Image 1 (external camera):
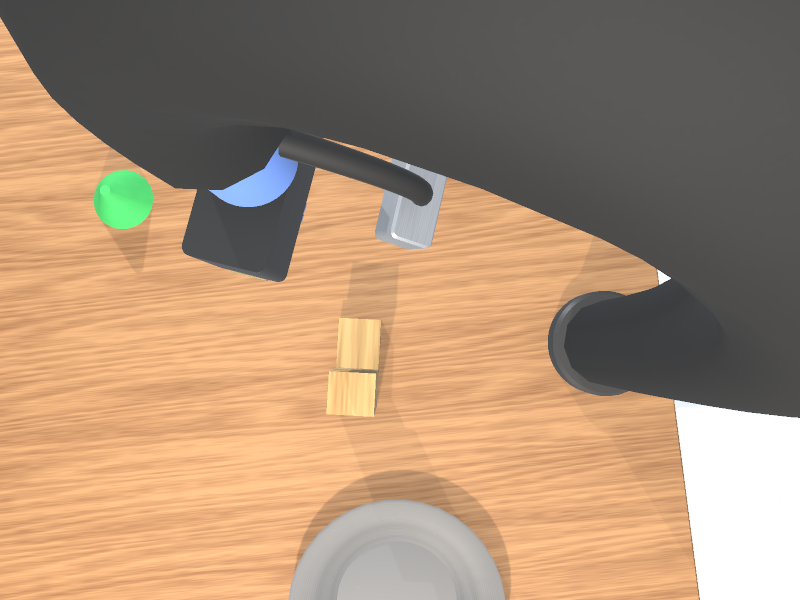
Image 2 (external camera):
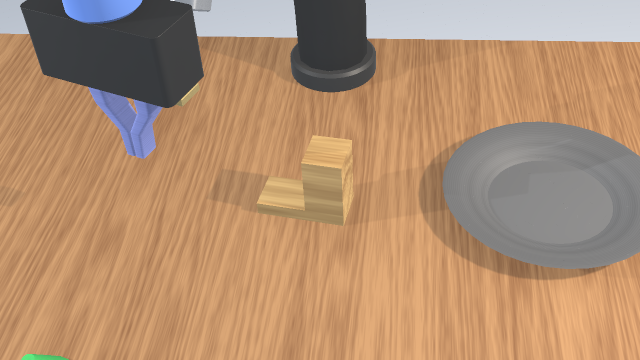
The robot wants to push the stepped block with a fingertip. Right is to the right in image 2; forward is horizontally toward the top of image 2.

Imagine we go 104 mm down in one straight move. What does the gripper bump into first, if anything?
The table
